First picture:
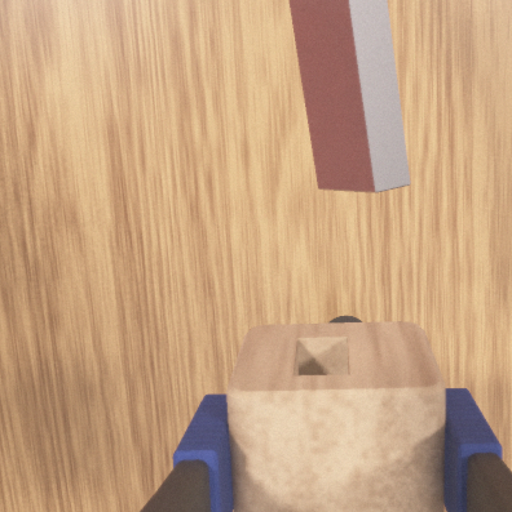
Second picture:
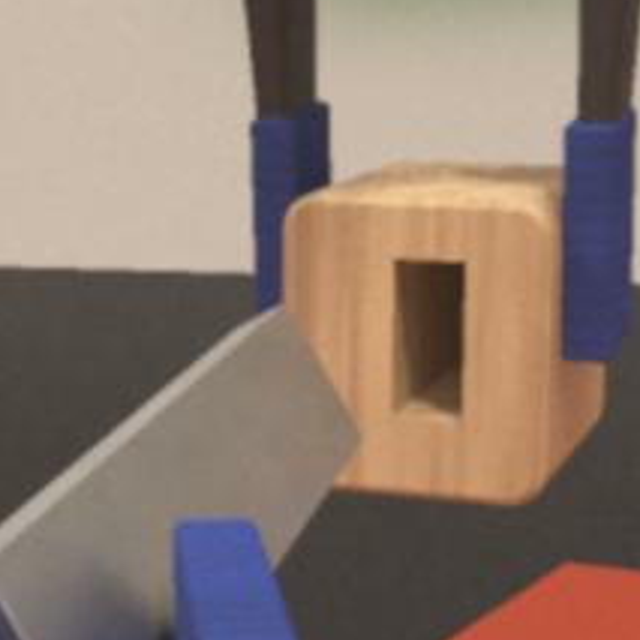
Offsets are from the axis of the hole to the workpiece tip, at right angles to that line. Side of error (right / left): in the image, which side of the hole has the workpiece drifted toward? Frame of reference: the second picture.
Left
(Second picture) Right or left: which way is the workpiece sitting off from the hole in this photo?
left
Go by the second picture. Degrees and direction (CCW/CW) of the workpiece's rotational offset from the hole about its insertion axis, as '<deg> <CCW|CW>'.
30 CCW
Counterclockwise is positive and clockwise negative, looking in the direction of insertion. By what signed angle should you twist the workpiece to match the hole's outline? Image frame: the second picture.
-30°
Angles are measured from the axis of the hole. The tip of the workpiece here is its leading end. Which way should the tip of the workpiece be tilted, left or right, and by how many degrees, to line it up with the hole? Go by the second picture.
Right, 7 degrees
